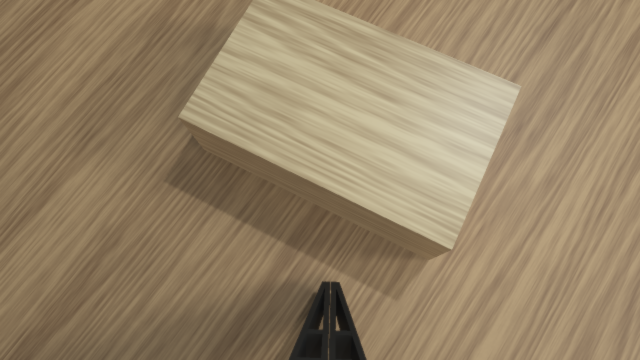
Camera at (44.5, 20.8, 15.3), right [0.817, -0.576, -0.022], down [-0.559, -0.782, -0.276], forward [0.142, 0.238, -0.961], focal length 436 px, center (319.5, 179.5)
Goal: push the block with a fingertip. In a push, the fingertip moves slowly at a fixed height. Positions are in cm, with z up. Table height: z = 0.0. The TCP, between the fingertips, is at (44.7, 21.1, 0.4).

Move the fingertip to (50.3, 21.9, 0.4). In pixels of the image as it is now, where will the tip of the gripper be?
(446, 180)

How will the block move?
It slides, and turns counterclockwise by about 30° (seen from above).

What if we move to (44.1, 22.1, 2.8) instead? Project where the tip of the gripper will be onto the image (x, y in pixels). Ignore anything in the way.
(292, 277)

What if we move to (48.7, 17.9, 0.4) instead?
(487, 303)
